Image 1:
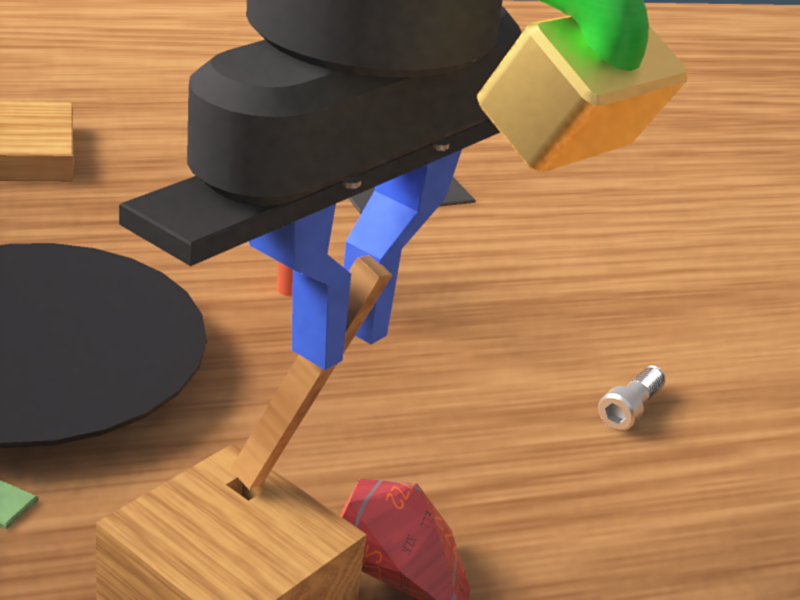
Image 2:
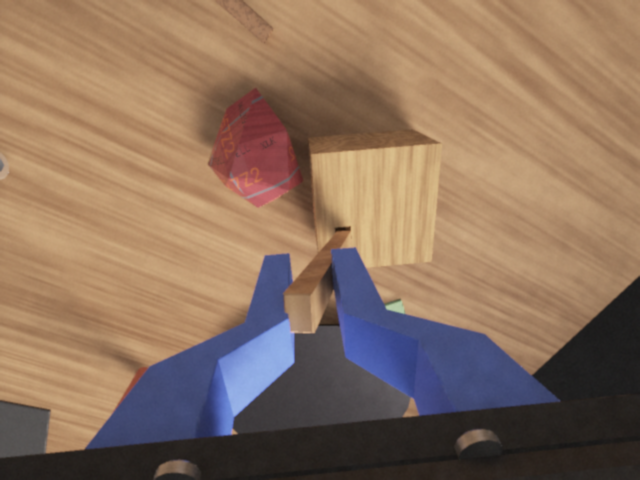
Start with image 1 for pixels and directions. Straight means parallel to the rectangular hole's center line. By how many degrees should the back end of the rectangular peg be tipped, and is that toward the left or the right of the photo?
21°, toward the left.

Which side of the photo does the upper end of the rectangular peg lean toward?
The right.

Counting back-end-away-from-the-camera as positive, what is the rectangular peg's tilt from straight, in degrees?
-2 degrees
